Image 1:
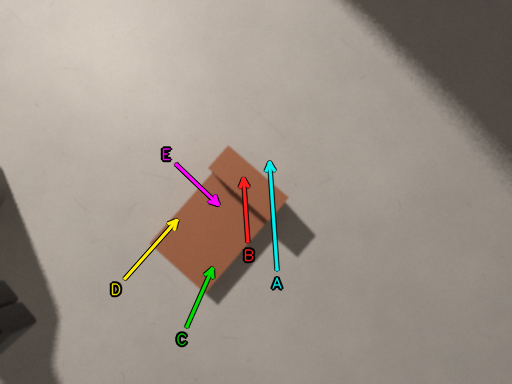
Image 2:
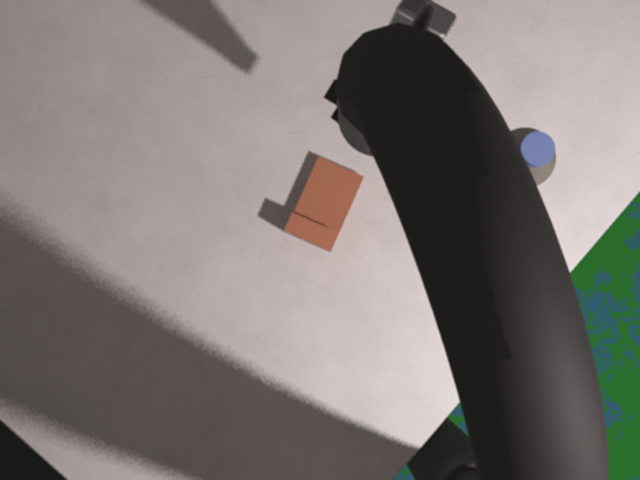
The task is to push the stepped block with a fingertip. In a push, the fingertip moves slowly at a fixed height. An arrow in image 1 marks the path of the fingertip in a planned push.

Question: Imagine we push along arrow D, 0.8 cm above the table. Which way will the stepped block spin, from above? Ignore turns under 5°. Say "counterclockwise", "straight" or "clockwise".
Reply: clockwise
